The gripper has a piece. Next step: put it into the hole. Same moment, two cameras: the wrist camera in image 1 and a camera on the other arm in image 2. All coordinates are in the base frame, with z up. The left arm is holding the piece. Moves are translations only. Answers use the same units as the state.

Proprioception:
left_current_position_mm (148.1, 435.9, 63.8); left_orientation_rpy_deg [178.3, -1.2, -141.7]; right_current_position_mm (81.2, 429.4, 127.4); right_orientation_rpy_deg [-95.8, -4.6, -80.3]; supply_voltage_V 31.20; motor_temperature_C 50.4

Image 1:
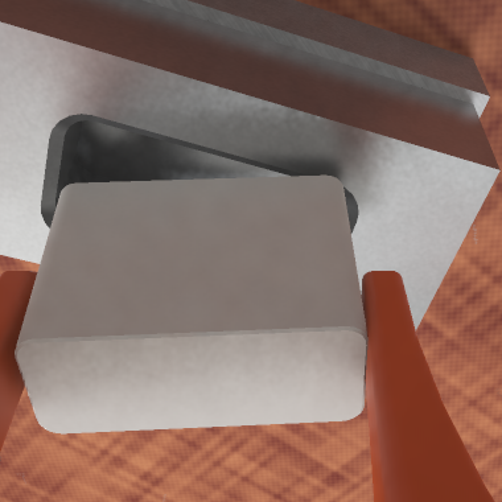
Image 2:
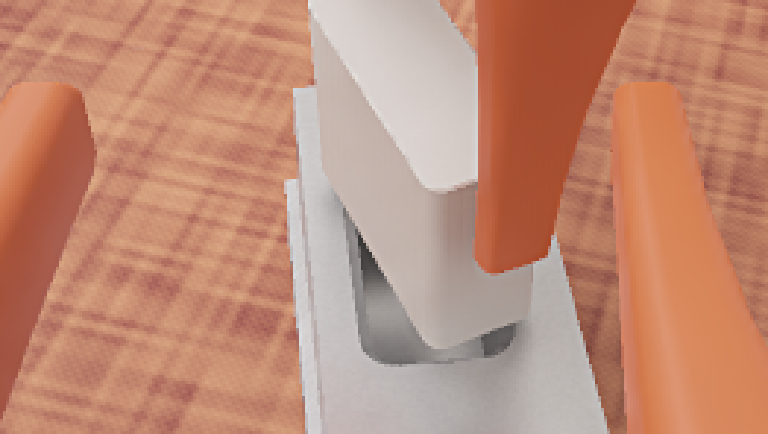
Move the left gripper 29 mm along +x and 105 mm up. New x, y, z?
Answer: (177.1, 435.9, 168.8)
